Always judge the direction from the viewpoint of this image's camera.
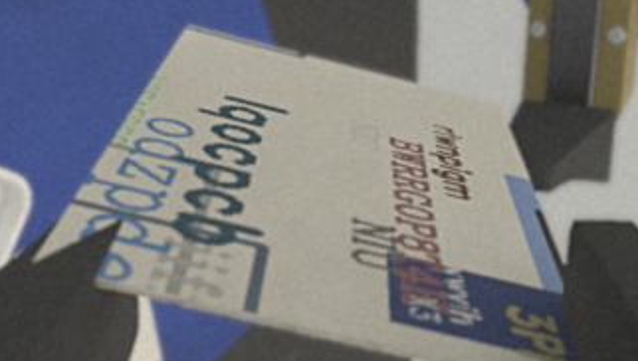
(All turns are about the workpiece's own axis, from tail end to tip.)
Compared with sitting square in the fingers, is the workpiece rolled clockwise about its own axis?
Yes
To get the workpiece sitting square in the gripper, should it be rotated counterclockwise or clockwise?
Counterclockwise
